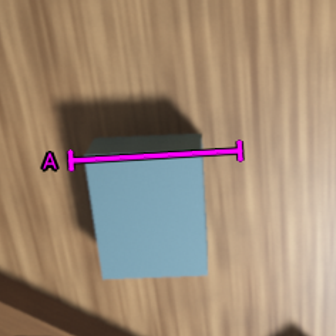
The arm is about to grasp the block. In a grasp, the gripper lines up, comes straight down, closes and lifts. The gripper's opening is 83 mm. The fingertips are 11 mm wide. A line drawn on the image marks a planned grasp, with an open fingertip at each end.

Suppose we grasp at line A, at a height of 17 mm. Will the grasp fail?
No
